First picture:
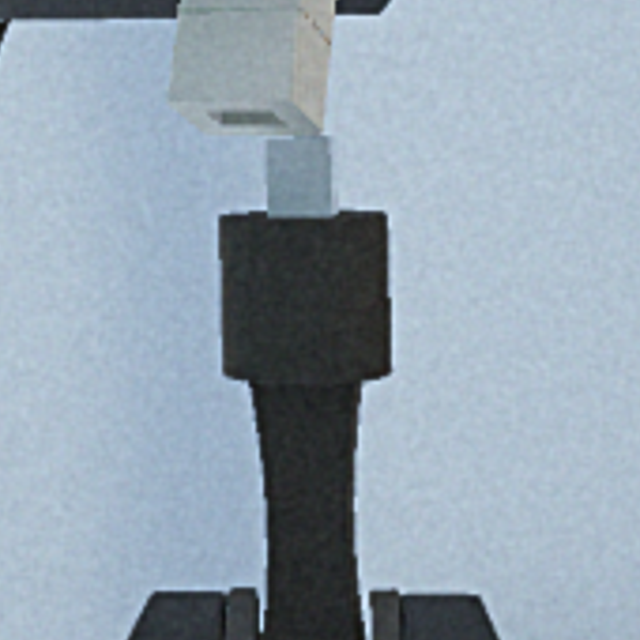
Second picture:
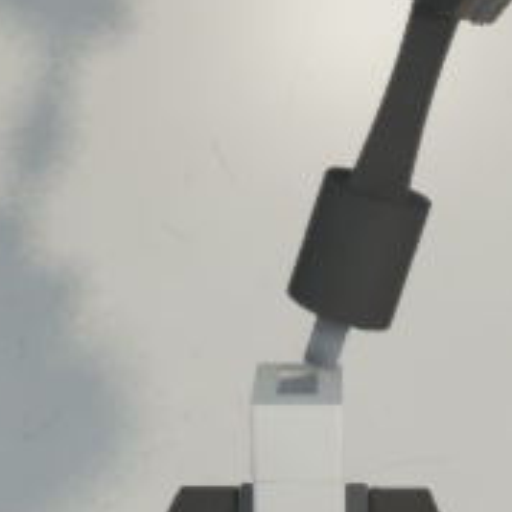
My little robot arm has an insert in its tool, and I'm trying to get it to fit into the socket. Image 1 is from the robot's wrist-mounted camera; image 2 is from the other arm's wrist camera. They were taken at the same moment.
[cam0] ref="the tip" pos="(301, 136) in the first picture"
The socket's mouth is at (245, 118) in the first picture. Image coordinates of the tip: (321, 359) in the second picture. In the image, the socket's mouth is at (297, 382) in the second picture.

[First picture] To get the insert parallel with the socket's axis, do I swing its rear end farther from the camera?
no

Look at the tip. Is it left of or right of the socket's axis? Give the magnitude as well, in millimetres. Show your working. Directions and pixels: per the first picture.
Tip at (301, 136), socket at (245, 118)
Gap along the axis ≈ 0.7 mm
Pushed straight in, it lands at (302, 127)
Its miss has a component of 57.1 px right
Scale that way ≈ 14.99 px/mm
Offset = 57.1 / 14.99 = 3.8 mm
So: 3.8 mm right

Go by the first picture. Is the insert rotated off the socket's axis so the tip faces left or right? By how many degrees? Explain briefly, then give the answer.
Tip at (301, 136)
30 mm back along its center line: (312, 589)
If it were straight, that would be at (251, 614)
The difference has a component of 64.0 px right
At about 15.9 px/mm, that's 64.0 / 15.9 = 4.0 mm
Its rear end leans asin(4.0 / 30) = 8° that way, so its tip points left
So: 8 degrees left

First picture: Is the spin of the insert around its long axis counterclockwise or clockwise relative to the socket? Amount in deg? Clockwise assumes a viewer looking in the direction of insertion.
9 degrees clockwise

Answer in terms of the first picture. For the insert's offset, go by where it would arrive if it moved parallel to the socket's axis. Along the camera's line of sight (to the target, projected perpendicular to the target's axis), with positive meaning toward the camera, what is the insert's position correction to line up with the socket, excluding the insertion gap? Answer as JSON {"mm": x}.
{"mm": 0.6}

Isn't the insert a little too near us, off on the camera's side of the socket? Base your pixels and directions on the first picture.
No
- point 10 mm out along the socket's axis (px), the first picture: (228, 266)
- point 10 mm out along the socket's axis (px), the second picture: (294, 263)
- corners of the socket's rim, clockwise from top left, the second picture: (279, 371), (318, 371), (317, 394), (275, 394)
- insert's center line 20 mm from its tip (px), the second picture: (395, 137)
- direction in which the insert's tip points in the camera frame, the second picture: [-0.30, 0.95, 0.12]
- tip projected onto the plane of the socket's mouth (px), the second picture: (322, 367)

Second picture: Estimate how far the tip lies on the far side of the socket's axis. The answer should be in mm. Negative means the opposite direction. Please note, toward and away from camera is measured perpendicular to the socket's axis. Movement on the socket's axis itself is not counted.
+3.3
